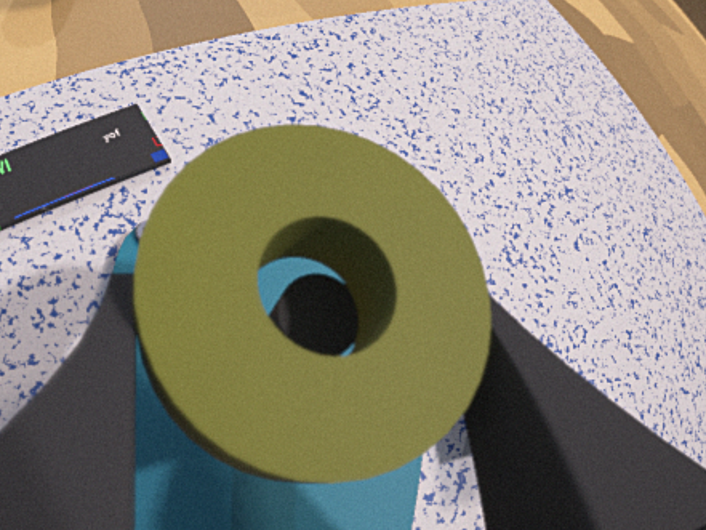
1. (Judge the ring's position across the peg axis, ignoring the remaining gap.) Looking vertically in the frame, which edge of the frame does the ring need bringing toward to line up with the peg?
The top edge

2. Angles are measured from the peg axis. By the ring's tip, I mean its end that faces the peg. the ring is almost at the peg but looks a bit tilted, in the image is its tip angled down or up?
its tip is angled up.

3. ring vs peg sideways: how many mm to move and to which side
4.0 mm, right
